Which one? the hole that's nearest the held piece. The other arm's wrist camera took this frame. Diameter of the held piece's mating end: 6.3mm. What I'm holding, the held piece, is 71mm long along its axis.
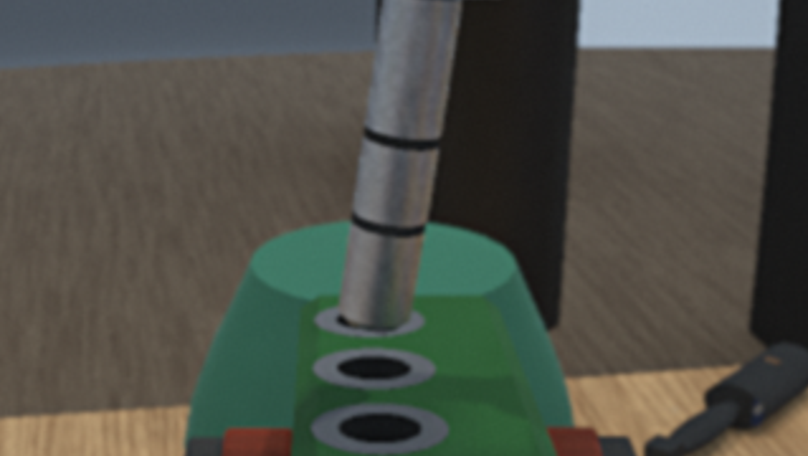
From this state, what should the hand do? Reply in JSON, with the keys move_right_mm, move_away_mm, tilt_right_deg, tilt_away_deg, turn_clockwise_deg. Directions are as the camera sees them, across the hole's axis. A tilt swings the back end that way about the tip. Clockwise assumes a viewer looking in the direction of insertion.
{"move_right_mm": 0.2, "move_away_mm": 4.0, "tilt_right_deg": -8, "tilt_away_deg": 4, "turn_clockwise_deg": 0}
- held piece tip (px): [373, 322]
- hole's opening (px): [374, 368]
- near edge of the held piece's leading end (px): [372, 332]
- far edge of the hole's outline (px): [374, 356]
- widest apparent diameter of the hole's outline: 75 px
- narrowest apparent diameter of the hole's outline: 25 px
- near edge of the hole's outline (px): [374, 381]
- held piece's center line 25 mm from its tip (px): [416, 41]
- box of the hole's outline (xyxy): [336, 356, 411, 380]
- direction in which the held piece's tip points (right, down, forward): [-0.13, 0.91, 0.39]
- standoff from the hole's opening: 5.6 mm
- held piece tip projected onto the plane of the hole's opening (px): [372, 383]
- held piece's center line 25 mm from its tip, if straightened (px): [375, 35]
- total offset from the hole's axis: 4.0 mm
